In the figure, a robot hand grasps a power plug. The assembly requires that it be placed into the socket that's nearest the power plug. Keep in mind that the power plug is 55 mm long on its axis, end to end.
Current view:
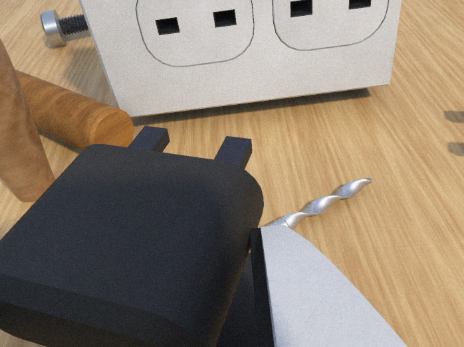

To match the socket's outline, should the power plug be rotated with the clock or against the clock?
against
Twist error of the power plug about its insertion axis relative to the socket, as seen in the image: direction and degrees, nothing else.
clockwise 3°
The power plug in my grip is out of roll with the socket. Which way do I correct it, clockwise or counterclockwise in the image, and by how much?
Counterclockwise, by 3°.
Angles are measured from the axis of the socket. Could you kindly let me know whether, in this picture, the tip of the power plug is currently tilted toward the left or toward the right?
The tip is tilted toward the right.
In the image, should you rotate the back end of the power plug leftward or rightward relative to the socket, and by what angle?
Rightward, 19°
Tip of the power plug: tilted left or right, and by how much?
Right by 19°
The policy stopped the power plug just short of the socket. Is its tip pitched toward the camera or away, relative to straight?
Its tip is pitched toward the camera.
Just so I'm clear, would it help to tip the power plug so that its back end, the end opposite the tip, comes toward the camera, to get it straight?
Yes
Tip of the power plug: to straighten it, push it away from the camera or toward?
Away
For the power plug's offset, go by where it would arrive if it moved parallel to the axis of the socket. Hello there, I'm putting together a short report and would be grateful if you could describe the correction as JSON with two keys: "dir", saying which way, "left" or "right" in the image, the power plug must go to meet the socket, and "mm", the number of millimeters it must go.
{"dir": "left", "mm": 2.4}
